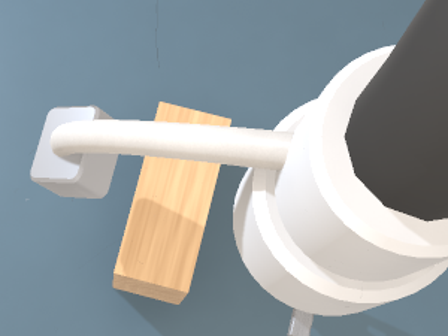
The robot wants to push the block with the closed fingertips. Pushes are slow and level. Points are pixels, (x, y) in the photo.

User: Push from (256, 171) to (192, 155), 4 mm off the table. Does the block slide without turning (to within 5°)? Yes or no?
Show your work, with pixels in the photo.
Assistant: In the photo, it goes mostly left.
The center of mass is at (169, 207). Projected to the push's height, it's at (166, 216).
The push's line passes above the center of mass.
Pushing left, above the center of mass, turns it counterclockwise.
Answer: No
